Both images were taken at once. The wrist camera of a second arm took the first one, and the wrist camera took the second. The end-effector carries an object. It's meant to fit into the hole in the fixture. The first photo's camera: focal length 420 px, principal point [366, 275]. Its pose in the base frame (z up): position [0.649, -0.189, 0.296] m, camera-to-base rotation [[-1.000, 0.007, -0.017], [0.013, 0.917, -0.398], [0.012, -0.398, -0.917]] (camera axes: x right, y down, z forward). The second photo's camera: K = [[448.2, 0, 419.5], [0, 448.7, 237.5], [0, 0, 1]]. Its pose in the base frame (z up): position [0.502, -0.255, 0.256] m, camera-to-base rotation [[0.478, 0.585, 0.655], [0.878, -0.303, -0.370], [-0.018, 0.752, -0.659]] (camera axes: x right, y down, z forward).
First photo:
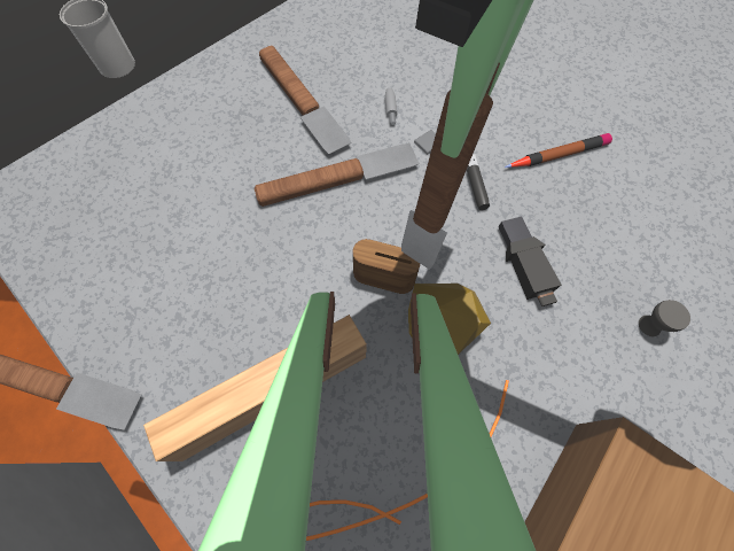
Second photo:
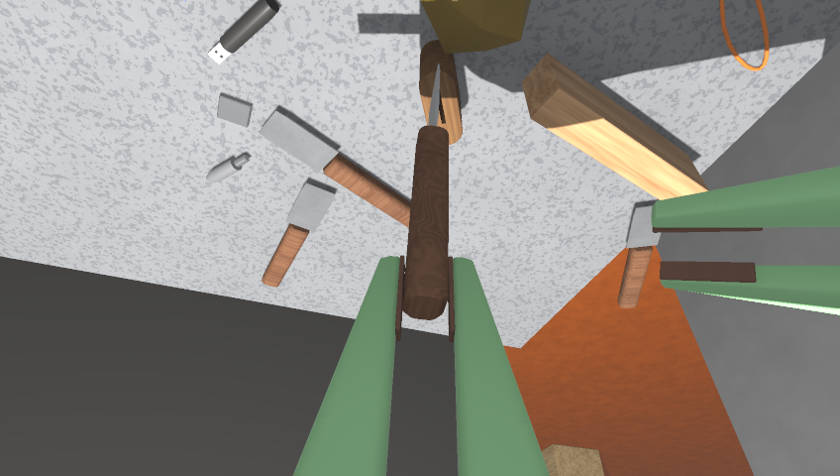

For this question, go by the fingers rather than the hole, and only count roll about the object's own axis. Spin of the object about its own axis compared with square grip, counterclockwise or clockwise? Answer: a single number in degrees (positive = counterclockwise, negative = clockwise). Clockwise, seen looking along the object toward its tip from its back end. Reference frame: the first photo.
-8

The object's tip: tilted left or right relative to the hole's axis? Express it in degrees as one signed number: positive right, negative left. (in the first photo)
-2

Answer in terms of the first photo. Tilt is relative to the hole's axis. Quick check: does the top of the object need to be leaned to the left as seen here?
Yes.

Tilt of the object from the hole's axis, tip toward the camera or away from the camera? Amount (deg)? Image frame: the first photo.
Toward, 1°

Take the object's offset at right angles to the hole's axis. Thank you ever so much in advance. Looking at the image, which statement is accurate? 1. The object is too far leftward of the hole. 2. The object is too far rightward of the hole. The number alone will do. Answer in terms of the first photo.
2

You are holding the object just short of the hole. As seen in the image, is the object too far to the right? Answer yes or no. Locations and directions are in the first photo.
Yes

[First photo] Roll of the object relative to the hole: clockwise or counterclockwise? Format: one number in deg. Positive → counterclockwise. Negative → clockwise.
-20

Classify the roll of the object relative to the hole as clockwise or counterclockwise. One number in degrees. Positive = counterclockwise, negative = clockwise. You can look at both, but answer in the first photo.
-20
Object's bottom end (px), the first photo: [415, 259]
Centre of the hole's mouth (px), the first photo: [393, 258]
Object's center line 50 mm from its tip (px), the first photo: [428, 220]
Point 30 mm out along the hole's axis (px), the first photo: [396, 236]
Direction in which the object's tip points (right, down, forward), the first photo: [-0.04, 0.41, 0.91]
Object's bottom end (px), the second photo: [434, 84]
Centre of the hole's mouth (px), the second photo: [440, 104]
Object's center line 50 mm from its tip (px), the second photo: [432, 141]
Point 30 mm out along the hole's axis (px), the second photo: [440, 136]
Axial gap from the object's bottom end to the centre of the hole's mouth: 5.1 mm
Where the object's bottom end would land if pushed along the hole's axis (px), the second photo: [434, 79]
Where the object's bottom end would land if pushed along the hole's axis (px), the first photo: [414, 263]
